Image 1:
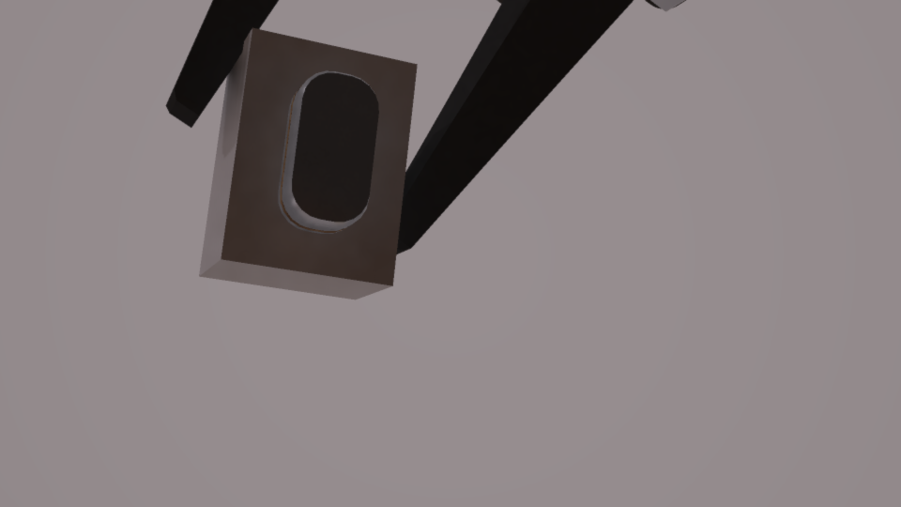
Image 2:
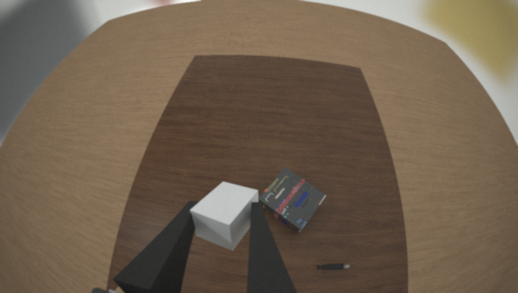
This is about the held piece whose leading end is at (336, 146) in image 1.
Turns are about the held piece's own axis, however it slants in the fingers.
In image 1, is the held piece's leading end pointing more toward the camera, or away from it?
Toward

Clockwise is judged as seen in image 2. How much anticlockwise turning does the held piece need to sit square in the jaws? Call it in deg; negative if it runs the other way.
24.5

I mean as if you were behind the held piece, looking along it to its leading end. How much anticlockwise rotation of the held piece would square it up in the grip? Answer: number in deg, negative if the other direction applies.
24.5

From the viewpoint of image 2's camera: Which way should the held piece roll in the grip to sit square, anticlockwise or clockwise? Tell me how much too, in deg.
24.5° anticlockwise

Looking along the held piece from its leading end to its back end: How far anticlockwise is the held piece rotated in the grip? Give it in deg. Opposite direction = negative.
24.5

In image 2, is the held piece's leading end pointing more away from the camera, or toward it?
Away
